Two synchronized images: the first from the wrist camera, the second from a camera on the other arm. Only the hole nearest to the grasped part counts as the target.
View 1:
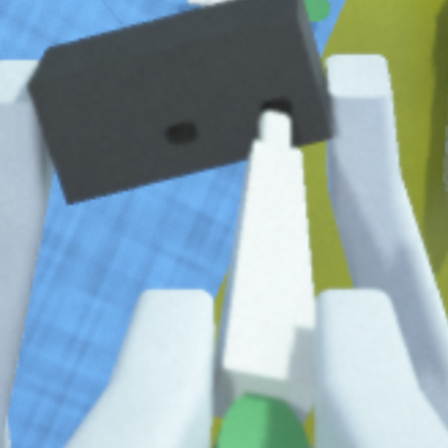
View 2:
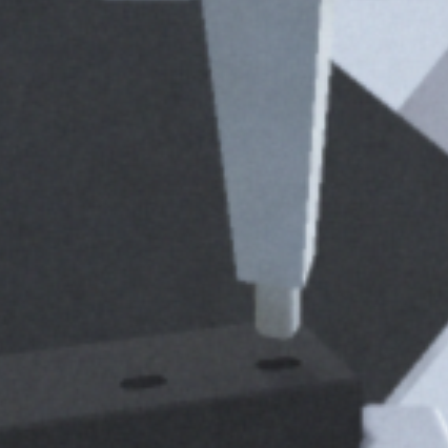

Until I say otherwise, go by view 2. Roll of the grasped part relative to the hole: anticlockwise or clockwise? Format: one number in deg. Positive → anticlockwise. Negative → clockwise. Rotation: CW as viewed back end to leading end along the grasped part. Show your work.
Across its leading end, its midline runs from (259, 327) to (293, 332)
Matched to the hole, that would run from (259, 333) to (293, 326)
So it's rolled about 31° clockwise
=> -31
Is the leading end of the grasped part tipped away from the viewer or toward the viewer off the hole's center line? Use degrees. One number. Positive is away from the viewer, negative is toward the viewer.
21
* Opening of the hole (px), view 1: (276, 110)
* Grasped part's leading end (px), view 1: (274, 119)
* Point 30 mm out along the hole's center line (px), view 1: (270, 194)
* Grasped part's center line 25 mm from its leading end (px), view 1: (269, 252)
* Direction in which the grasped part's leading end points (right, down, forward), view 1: [0.04, -0.62, 0.78]
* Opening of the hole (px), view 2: (278, 363)
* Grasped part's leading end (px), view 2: (276, 329)
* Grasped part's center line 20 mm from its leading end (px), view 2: (274, 167)
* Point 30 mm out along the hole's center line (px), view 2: (270, 67)
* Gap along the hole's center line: 3.6 mm
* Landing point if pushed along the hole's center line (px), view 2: (277, 364)
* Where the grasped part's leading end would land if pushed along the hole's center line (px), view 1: (275, 110)
